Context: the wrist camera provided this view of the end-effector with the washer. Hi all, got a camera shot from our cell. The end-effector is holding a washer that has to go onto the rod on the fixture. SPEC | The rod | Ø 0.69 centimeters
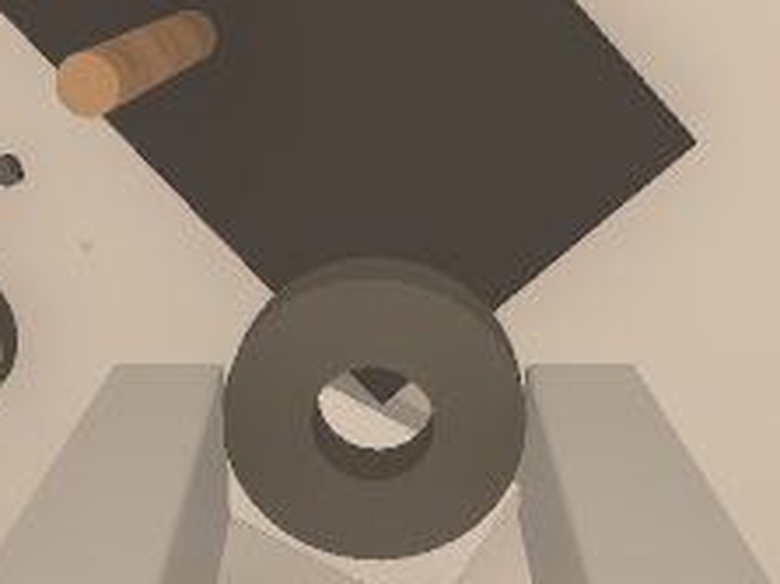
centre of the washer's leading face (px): (376, 395)
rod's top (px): (86, 85)
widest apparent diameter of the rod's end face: 68 px
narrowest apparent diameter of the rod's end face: 61 px
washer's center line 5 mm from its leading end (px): (373, 417)
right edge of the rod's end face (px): (118, 86)
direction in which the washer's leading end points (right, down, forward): [0.05, -0.33, 0.94]
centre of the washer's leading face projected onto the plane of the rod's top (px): (402, 303)
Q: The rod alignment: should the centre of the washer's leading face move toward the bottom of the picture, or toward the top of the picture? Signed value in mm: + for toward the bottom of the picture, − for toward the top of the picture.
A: -23.2
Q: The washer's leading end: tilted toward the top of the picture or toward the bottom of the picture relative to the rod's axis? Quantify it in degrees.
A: 0 deg
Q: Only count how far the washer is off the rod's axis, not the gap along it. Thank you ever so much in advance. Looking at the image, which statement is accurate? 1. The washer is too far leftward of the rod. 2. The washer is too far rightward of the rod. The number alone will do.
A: 2
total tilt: 3 deg
